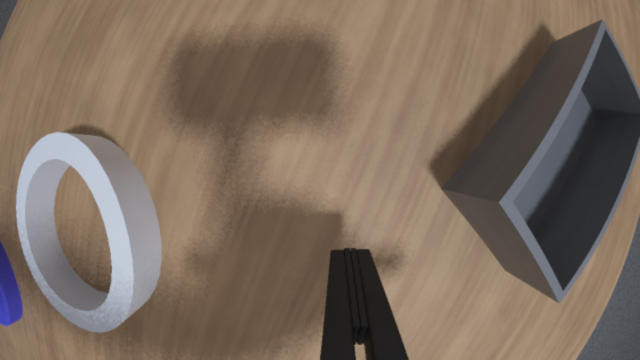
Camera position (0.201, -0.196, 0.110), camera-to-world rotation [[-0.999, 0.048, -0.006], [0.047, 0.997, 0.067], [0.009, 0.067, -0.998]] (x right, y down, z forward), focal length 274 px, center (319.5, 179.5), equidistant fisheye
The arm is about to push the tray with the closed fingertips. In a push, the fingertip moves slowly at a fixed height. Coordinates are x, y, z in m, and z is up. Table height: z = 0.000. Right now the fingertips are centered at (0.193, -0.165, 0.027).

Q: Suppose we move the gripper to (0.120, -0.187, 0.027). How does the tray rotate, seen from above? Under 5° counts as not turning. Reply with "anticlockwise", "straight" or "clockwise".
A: straight
